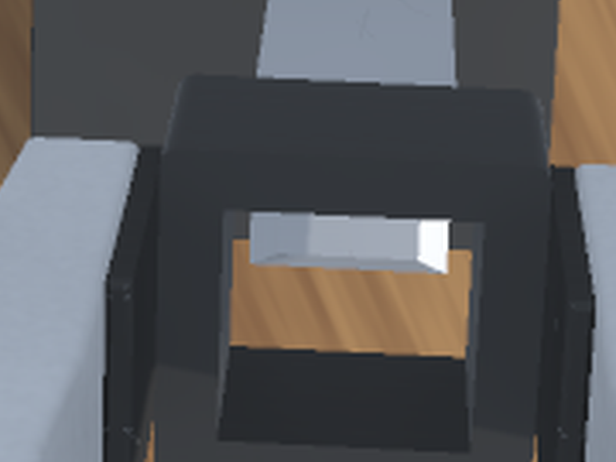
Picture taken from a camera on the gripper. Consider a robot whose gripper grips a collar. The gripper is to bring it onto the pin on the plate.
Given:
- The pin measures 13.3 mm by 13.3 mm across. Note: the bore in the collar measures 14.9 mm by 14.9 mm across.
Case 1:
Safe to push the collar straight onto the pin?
Yes. It's lined up and straight, so push it straight on.
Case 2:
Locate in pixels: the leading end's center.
[352, 244]
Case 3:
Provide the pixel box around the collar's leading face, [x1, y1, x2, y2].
[170, 71, 542, 412]
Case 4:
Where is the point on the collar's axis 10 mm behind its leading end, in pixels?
[348, 331]
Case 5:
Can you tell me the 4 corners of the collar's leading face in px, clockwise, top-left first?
[178, 71], [542, 88], [520, 412], [170, 394]
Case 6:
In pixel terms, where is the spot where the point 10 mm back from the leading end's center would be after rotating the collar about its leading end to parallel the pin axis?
[348, 331]
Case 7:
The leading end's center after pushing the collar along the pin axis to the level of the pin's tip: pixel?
[355, 187]
